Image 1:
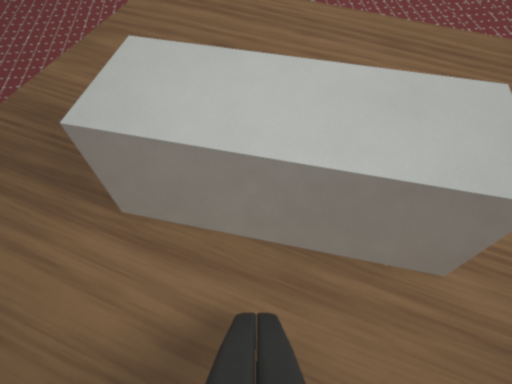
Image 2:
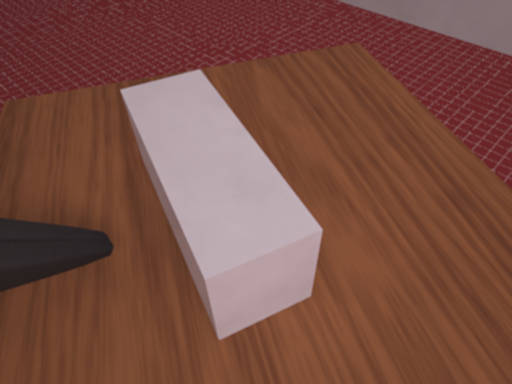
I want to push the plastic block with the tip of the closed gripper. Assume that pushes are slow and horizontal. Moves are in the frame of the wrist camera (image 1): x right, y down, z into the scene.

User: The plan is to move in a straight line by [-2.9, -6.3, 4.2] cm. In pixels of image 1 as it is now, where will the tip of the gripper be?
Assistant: [198, 159]

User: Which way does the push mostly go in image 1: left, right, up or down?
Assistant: up

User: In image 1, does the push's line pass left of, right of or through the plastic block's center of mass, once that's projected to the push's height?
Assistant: Left of it

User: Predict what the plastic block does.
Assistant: It slides, and turns clockwise by about 25° (seen from above).
